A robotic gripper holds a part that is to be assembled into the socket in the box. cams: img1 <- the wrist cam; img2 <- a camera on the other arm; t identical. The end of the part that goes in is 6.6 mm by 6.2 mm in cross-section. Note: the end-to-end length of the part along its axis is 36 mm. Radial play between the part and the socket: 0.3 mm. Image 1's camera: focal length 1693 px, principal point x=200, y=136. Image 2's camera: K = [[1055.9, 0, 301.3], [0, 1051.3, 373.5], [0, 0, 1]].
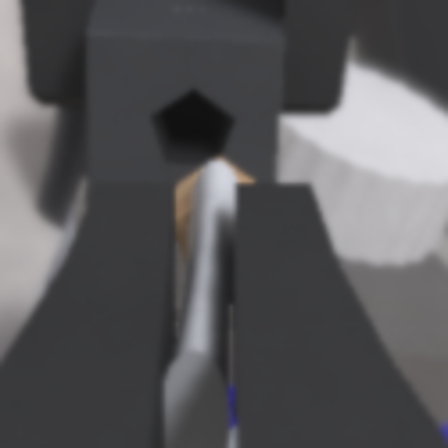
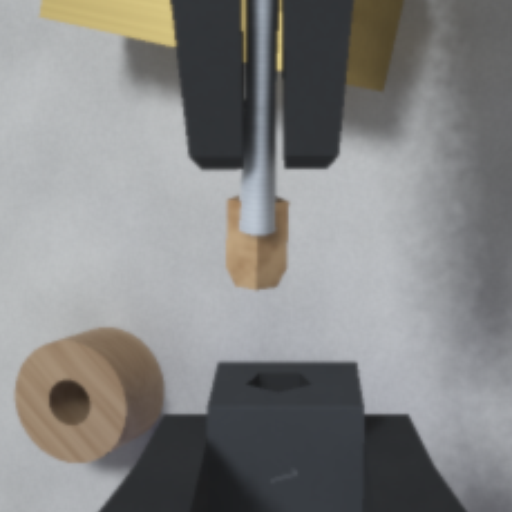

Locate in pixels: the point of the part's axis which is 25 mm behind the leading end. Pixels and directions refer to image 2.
x=261, y=47
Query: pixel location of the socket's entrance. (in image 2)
x=278, y=381
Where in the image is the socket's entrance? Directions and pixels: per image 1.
x=192, y=130
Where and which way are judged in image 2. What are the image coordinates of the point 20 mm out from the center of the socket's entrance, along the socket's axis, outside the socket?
x=277, y=203
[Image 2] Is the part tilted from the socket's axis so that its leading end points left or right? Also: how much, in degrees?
left, 2°
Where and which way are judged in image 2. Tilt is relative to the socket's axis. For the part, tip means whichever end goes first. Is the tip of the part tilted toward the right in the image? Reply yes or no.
no
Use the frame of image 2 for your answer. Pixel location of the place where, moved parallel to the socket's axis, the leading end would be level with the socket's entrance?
x=257, y=379
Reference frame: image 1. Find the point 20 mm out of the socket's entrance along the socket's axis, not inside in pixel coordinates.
x=186, y=224
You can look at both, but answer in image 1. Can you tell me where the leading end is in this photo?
x=220, y=187
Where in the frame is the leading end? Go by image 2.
x=256, y=285
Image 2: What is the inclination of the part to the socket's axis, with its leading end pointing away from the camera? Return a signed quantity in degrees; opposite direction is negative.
-1
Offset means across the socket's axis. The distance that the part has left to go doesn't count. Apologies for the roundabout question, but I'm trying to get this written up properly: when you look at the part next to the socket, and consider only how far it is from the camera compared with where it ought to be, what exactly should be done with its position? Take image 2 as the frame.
Move it closer to the camera
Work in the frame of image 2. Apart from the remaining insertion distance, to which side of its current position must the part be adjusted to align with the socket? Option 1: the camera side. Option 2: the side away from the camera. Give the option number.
1
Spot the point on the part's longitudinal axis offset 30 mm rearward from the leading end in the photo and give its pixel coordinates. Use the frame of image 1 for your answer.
x=200, y=375
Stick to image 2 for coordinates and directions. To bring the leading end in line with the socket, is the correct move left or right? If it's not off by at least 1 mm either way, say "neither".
right
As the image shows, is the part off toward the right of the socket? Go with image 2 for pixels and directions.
No
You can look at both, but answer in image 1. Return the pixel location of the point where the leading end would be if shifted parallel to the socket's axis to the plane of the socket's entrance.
x=221, y=138
